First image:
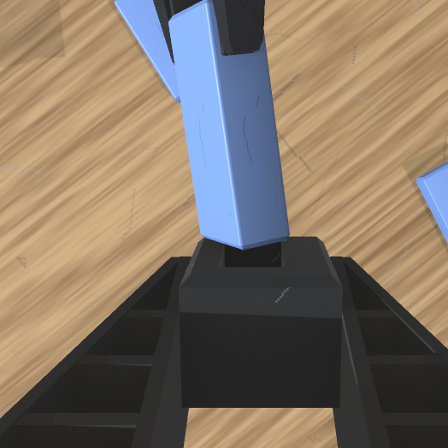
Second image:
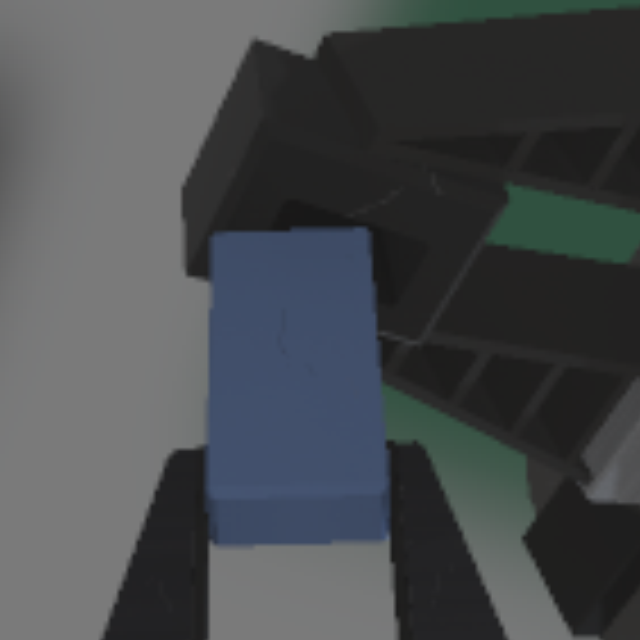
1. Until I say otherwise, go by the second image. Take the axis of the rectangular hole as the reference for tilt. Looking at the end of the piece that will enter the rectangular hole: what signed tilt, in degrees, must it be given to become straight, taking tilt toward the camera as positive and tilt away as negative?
-6.2°
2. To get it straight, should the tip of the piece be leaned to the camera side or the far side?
Lean it 6.2° to the far side.
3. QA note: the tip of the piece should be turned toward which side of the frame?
Left
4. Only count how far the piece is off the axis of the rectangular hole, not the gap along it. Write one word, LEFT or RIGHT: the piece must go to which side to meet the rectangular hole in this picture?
RIGHT
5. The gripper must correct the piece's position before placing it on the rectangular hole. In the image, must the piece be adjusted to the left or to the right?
To the right
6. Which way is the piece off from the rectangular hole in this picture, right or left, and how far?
Left, 5 mm
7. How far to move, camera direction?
2 mm away from the camera.
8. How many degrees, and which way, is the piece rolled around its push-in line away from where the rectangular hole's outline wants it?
25.9° counterclockwise.
